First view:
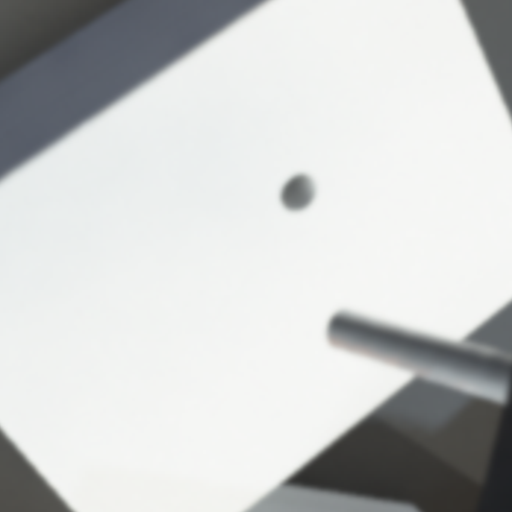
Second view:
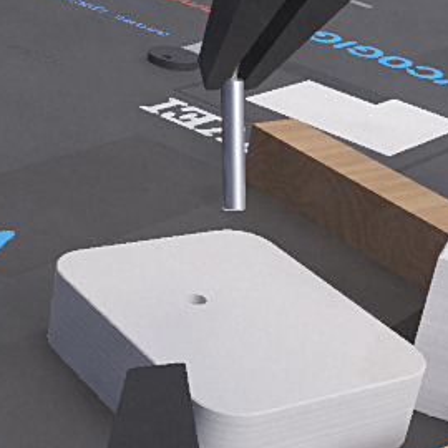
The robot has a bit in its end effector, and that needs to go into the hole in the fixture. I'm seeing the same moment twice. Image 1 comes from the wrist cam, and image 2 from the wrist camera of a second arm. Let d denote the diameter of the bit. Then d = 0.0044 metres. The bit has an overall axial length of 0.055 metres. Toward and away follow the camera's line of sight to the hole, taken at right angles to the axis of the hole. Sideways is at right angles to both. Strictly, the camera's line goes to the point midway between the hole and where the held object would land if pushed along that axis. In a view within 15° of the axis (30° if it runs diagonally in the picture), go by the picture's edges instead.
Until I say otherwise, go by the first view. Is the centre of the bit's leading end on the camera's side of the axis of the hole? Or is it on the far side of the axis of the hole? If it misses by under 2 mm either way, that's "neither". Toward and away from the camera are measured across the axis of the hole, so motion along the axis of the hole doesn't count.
camera's side
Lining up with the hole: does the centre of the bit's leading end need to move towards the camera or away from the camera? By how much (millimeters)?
away, 4 mm
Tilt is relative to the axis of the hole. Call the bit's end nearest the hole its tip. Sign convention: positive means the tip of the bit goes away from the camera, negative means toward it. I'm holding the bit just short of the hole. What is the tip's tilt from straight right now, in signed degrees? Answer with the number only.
-7
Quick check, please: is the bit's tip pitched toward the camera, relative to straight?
Yes
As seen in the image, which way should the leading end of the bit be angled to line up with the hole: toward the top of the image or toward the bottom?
top
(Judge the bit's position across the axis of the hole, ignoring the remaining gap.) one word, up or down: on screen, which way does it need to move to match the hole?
up
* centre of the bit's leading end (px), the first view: (337, 327)
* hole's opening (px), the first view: (298, 192)
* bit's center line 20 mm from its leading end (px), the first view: (499, 376)
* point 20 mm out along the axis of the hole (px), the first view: (390, 266)
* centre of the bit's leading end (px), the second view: (234, 209)
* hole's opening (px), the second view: (195, 299)
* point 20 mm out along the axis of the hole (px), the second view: (211, 211)
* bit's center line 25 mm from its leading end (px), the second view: (232, 78)
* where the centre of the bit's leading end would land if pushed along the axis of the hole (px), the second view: (213, 320)
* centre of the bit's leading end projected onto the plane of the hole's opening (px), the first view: (228, 228)
